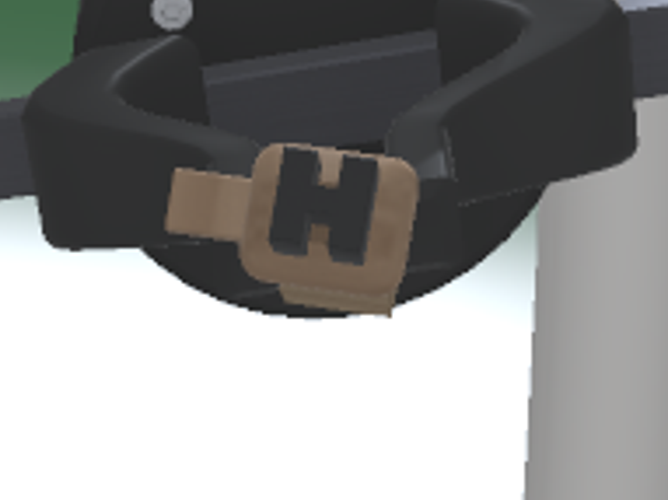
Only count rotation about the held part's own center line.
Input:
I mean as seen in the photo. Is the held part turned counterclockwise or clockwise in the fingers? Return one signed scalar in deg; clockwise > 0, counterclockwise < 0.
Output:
17

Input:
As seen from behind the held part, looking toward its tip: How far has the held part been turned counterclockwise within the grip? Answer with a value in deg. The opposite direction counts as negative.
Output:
17

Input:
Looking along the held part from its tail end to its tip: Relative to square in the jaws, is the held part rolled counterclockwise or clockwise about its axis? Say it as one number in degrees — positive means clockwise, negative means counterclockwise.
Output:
-17
